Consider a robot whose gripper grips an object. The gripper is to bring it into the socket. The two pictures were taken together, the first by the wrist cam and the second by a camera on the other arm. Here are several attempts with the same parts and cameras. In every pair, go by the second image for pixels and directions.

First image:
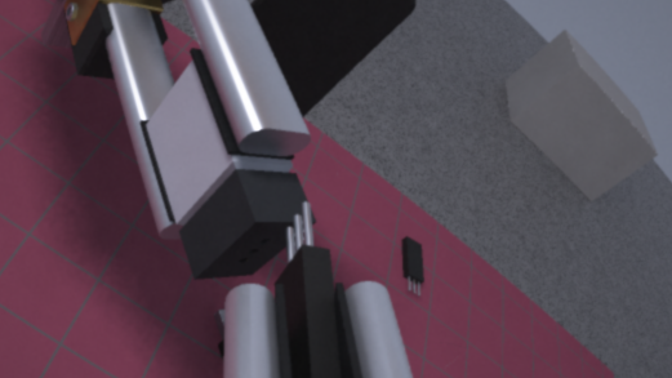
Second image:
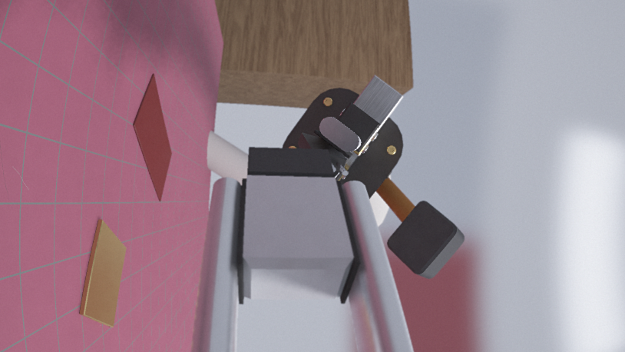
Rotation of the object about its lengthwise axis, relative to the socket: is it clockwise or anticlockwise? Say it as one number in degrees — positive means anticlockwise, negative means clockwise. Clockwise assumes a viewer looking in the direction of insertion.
14.4
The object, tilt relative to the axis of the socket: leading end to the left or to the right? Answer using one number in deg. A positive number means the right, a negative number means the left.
5.1
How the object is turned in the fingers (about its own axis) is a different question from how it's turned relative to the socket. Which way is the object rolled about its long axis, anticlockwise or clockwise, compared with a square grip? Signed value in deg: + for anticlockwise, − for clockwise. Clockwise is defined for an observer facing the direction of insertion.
-18.5
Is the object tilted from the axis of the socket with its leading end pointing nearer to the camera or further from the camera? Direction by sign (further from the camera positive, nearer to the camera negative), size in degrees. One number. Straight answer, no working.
-20.6
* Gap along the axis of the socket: 1 mm

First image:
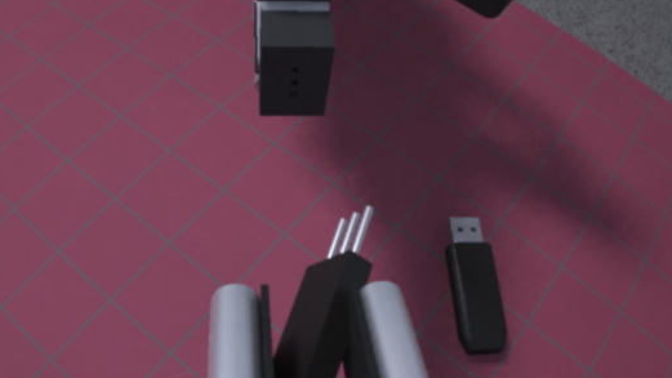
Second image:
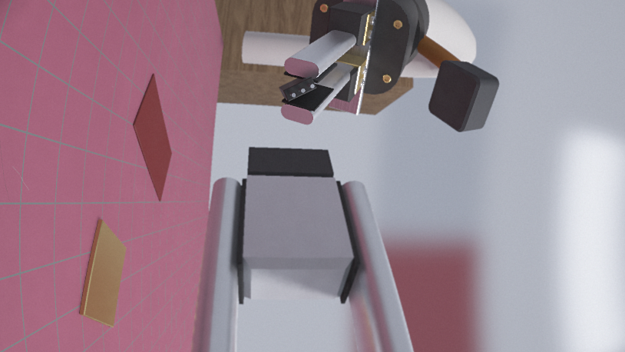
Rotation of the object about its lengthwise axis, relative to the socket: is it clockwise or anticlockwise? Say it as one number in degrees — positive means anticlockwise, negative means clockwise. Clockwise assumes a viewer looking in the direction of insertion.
-28.6
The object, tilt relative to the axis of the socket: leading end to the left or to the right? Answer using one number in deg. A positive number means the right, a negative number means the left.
4.6
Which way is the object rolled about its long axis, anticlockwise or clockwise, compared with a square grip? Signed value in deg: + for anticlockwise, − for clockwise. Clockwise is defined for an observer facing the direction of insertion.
-28.6
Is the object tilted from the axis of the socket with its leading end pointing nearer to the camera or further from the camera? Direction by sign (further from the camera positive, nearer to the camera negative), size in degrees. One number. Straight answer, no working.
-21.3
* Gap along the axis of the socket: 34 mm
